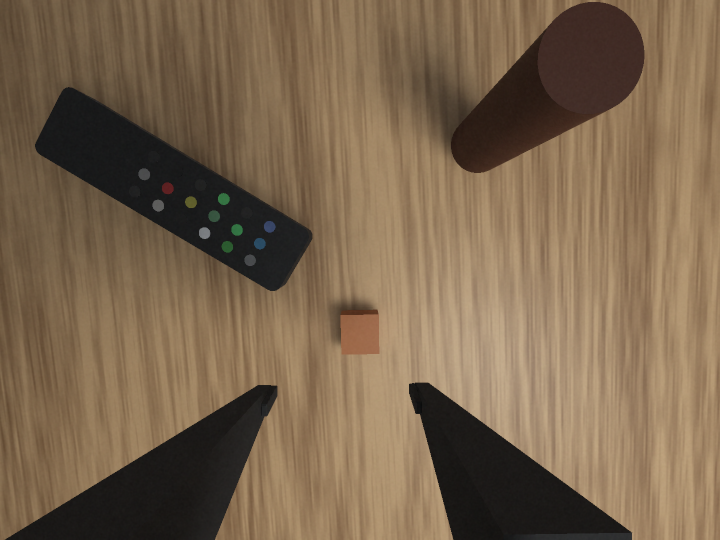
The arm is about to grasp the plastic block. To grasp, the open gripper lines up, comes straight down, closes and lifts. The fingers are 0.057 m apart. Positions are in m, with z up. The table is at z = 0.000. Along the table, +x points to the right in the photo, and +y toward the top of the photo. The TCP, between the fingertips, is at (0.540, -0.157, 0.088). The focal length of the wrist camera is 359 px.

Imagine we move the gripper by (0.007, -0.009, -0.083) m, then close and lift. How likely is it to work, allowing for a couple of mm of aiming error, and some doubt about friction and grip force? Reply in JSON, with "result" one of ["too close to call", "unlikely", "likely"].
{"result": "too close to call"}

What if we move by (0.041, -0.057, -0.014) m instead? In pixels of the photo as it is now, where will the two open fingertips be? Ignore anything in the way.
(369, 491) and (486, 489)

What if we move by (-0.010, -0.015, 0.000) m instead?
(254, 422) and (384, 420)
